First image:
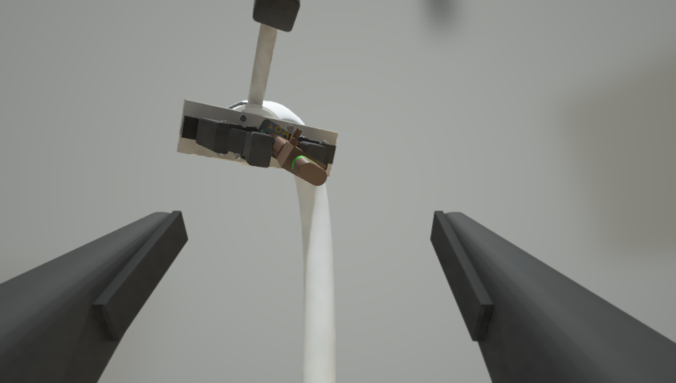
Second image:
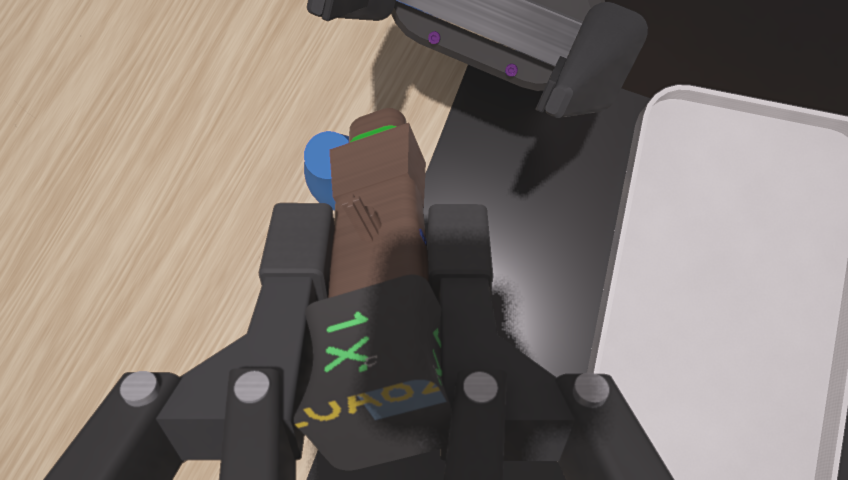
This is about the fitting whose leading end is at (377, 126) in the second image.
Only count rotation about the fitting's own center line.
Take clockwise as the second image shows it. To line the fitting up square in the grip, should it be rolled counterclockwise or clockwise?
clockwise
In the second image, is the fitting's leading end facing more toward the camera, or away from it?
away
